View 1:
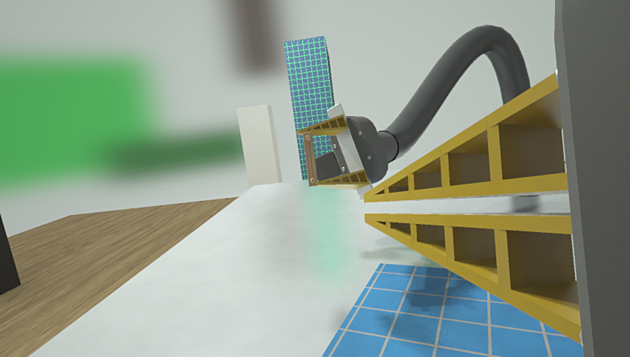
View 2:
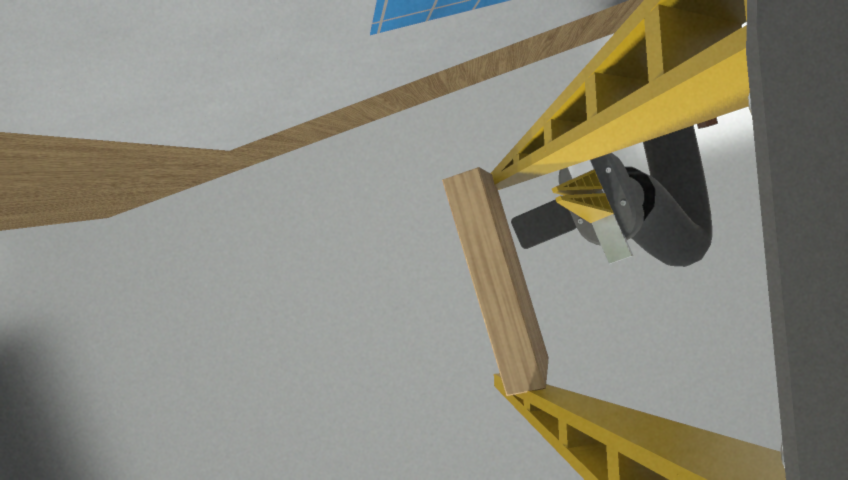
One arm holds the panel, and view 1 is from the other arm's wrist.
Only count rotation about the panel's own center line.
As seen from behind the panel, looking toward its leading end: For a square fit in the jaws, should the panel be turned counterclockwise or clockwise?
Clockwise

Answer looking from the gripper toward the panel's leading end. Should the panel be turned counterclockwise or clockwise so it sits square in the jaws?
Clockwise

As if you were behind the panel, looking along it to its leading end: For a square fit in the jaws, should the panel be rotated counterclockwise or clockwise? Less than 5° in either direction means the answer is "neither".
Clockwise
